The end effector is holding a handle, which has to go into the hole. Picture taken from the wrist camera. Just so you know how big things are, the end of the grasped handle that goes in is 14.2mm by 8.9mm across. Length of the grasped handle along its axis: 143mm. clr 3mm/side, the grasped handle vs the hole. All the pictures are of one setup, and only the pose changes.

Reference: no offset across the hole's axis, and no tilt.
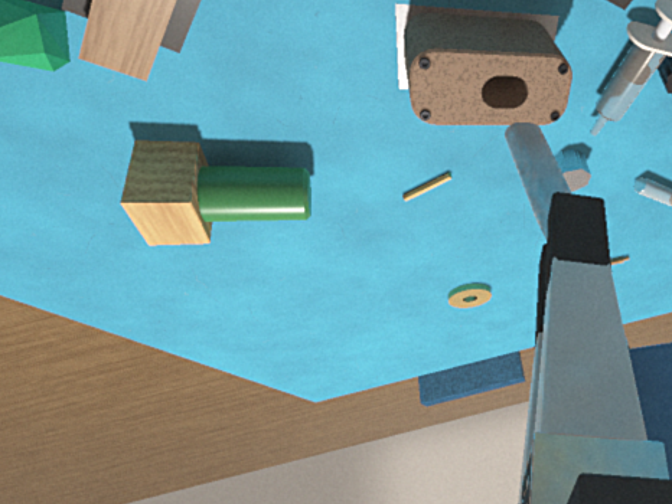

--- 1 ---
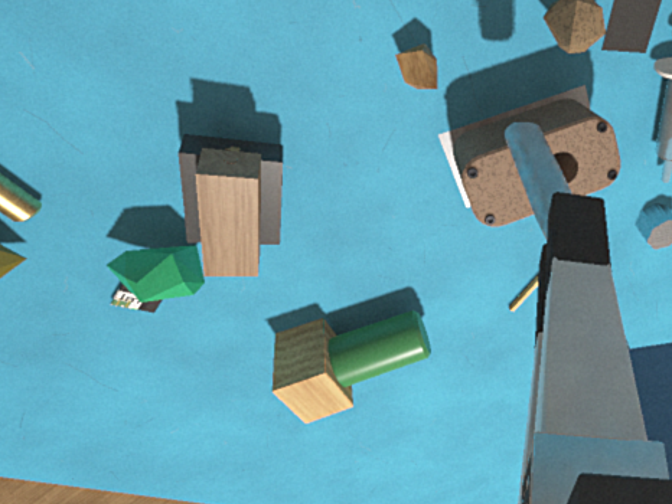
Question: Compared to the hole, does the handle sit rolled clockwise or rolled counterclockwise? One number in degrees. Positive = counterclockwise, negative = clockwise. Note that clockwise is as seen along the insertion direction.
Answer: -20

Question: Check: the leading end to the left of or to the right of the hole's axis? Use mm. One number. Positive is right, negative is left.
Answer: -15.7

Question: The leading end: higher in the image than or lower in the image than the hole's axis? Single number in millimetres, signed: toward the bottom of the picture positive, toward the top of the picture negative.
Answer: -20.9
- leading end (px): [520, 128]

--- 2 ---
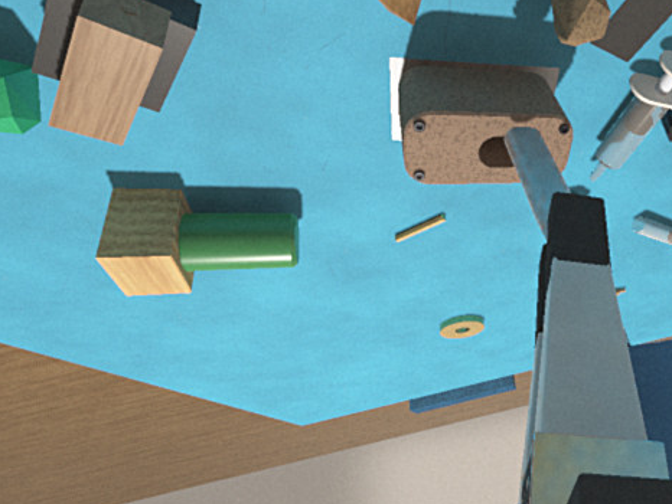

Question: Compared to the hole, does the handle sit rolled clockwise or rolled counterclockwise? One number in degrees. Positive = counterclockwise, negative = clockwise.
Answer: +1

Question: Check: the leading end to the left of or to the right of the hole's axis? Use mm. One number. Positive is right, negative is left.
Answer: +9.1

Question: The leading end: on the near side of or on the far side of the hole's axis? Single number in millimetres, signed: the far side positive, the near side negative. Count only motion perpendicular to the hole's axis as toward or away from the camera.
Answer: -9.1
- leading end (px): [520, 132]

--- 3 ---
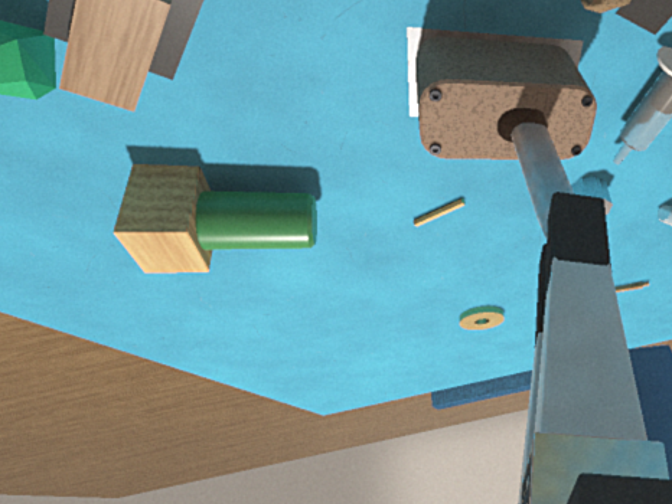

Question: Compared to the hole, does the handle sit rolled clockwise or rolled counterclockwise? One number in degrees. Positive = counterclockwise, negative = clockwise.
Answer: 0

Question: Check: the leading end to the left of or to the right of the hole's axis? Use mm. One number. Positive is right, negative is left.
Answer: +1.4

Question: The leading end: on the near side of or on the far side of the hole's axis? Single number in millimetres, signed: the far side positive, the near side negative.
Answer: +1.0
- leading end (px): [528, 129]

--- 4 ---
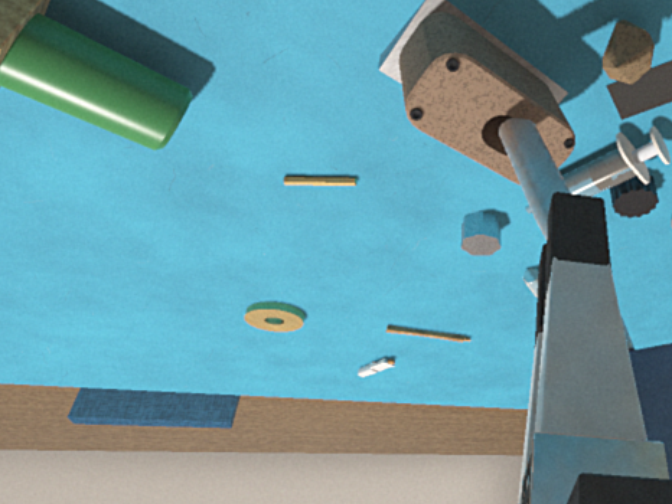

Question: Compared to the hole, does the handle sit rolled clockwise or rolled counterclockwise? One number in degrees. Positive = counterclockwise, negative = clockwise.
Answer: +33

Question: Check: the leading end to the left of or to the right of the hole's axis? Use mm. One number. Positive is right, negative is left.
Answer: +4.6

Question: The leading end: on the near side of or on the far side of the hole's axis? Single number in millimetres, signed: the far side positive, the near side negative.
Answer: -3.9
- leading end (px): [514, 124]

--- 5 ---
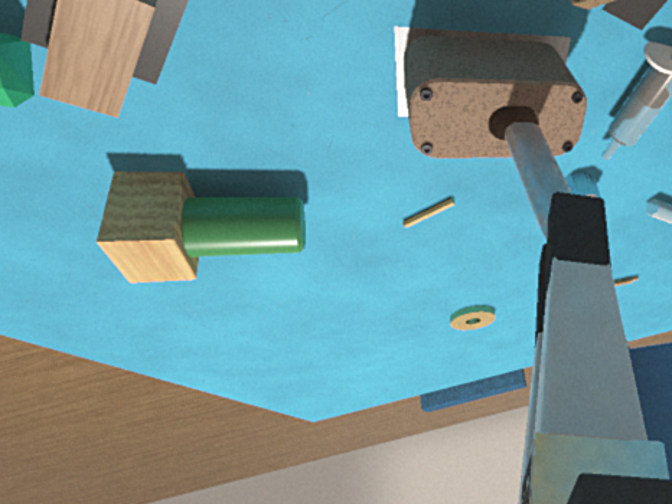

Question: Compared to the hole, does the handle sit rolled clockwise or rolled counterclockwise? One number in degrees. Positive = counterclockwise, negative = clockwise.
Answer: 0

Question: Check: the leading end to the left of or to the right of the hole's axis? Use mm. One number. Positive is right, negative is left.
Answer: +1.6

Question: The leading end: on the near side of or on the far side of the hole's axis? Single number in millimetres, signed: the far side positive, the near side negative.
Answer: +0.7
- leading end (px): [520, 128]

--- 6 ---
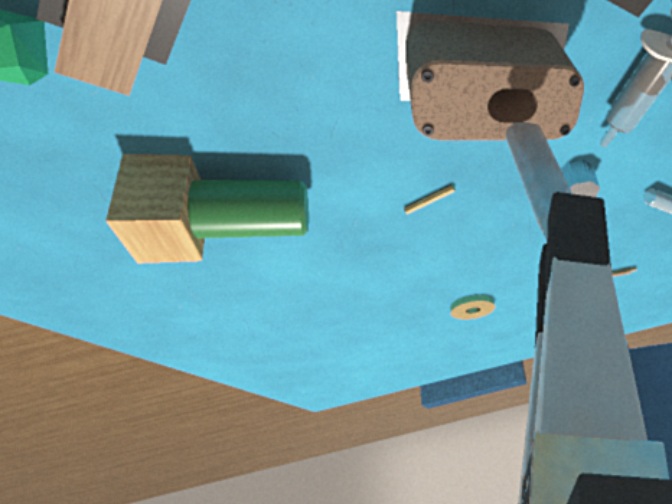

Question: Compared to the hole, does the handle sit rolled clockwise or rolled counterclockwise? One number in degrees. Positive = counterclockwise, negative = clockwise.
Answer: 0

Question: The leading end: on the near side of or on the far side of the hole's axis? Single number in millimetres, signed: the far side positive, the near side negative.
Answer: +2.4
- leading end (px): [521, 128]

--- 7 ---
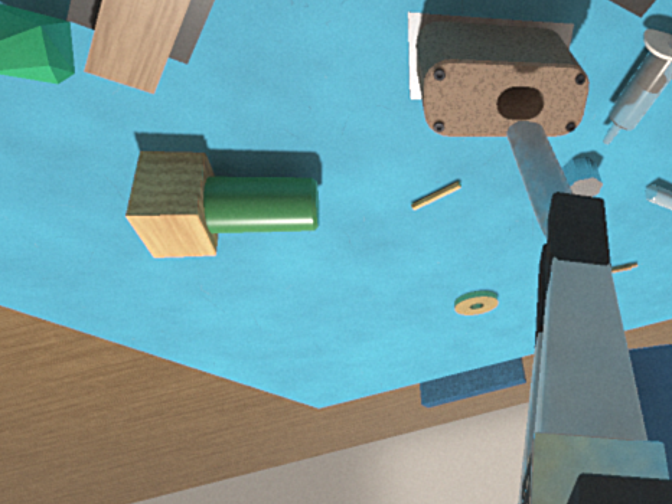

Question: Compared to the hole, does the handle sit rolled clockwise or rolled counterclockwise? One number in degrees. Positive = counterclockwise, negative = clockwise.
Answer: 0

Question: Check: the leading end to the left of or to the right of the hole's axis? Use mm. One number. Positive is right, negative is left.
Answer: -3.0

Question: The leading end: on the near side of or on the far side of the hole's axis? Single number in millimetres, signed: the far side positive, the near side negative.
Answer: -1.9
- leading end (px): [523, 127]
